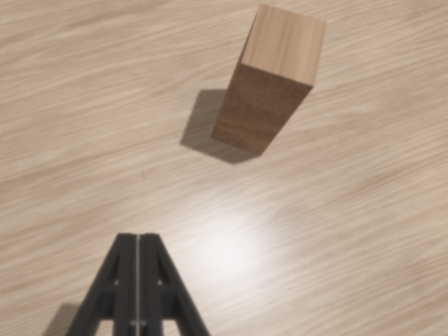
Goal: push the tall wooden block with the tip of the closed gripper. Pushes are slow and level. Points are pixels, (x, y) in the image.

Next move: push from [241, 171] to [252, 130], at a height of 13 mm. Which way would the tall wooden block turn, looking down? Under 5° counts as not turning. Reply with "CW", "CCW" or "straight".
CCW
